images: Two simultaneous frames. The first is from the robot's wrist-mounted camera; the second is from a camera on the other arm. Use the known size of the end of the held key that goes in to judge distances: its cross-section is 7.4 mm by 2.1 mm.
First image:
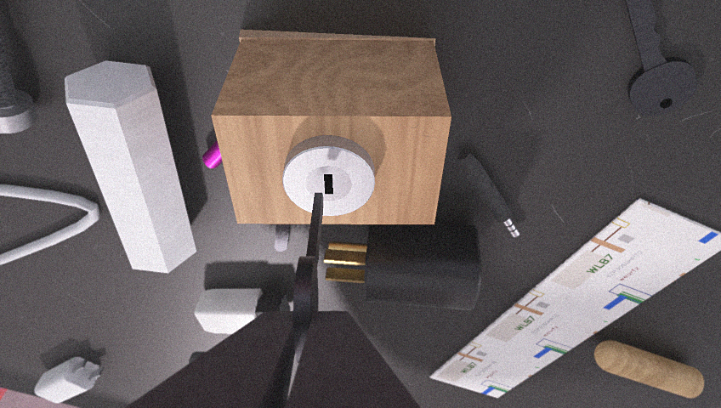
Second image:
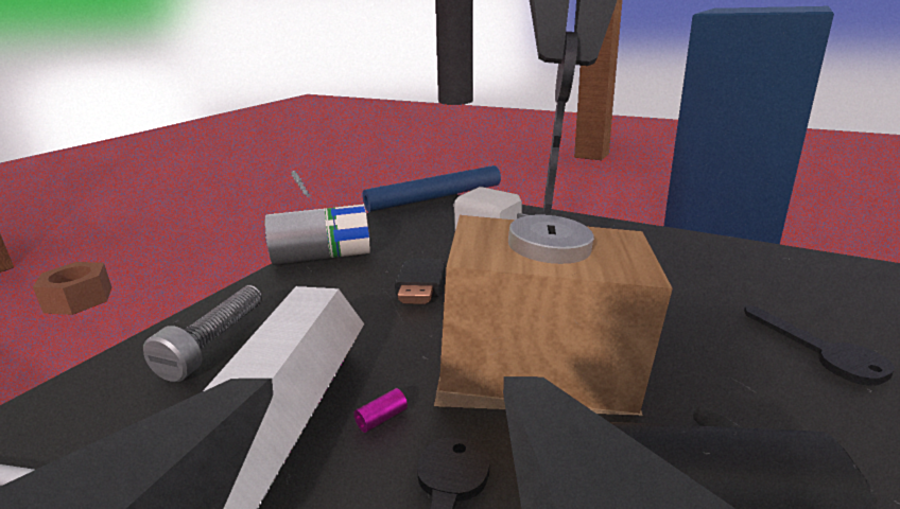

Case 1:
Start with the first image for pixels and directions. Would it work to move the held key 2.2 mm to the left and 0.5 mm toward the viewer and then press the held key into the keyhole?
Not yet. That move goes the wrong way. Swing the held key's back end 12 degrees away from the viewer, pivoting on its tip. Shift the held key 2.2 mm to the right and 0.5 mm toward the viewer. Then guide it straight in.
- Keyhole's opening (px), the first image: (328, 184)
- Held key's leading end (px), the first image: (319, 198)
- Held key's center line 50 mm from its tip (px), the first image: (304, 330)
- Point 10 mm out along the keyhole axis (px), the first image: (326, 208)
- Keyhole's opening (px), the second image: (551, 229)
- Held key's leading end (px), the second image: (546, 212)
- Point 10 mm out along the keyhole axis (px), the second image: (555, 200)
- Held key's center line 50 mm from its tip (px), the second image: (568, 45)
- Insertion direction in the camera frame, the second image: [-0.06, 0.90, 0.43]
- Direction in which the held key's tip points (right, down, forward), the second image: [-0.09, 0.97, 0.23]
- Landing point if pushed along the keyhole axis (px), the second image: (544, 229)
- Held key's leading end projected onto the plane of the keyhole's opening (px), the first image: (320, 184)
